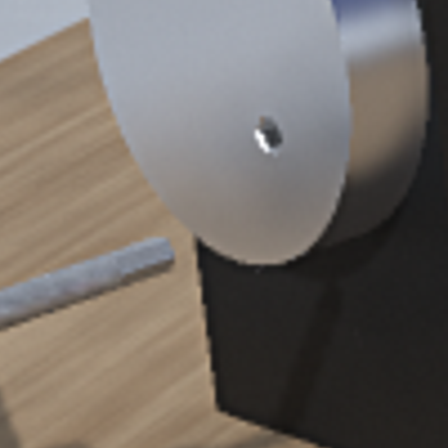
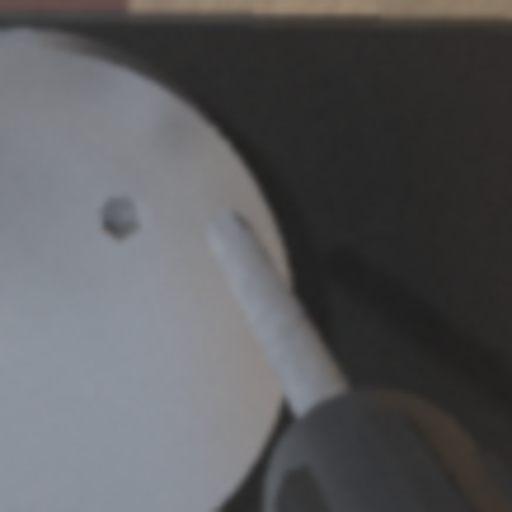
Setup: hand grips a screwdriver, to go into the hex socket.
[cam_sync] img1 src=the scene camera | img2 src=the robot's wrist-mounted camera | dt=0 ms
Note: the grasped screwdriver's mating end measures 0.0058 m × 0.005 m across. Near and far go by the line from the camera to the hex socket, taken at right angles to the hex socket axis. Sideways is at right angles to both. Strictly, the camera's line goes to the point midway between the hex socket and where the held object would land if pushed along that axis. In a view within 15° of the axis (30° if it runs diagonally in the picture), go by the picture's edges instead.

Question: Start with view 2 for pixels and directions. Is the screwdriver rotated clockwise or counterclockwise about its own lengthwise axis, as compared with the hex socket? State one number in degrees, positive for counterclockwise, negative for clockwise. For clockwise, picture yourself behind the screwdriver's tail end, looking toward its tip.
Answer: -1
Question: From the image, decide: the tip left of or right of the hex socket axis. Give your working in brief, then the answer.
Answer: Tip at [228, 230], hex socket at [121, 218]
Gap along the axis ≈ 25.3 mm
Pushed straight in, it lands at [198, 175]
Its miss has a component of 87.7 px right
Scale that way ≈ 7.05 px/mm
Offset = 87.7 / 7.05 = 12.4 mm
Answer: Right
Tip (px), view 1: [166, 252]
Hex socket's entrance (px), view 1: [269, 135]
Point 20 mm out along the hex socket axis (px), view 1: [163, 169]
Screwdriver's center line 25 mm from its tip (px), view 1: [24, 302]
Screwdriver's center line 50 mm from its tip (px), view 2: [314, 386]
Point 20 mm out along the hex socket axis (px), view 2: [137, 264]
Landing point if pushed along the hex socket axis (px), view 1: [300, 205]
